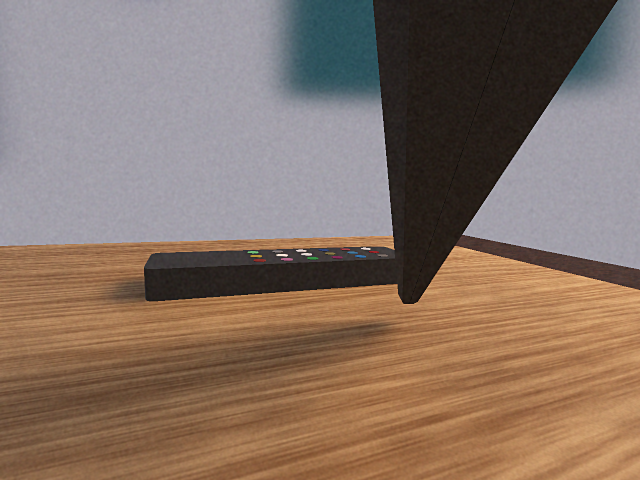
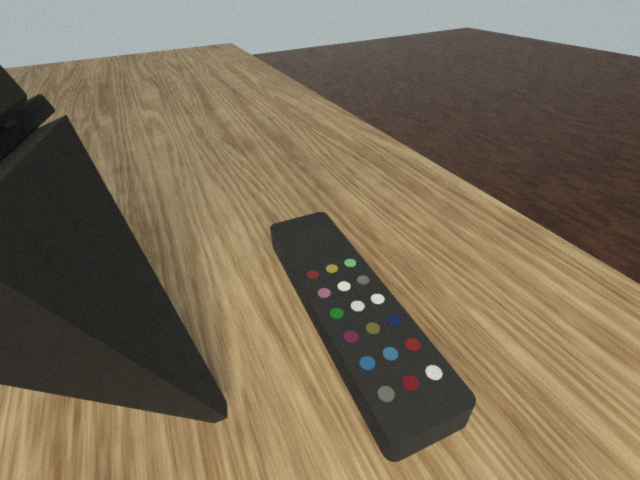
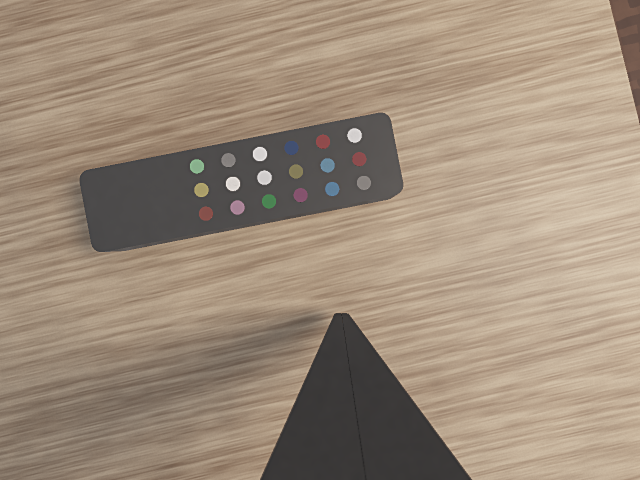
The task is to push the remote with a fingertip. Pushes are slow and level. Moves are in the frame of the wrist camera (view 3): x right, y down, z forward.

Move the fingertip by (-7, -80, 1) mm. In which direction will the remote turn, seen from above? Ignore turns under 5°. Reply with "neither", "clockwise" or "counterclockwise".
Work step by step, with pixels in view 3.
The push goes from (341, 316) to (327, 162).
In view 3, it goes mostly up.
The center of mass is at (245, 185).
The push's line passes right of the center of mass.
Pushing up, right of the center of mass, turns it counterclockwise.
Answer: counterclockwise

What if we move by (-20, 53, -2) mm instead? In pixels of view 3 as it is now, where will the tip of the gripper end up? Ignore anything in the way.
(302, 421)

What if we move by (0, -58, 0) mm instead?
(341, 203)

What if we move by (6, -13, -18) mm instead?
(355, 296)
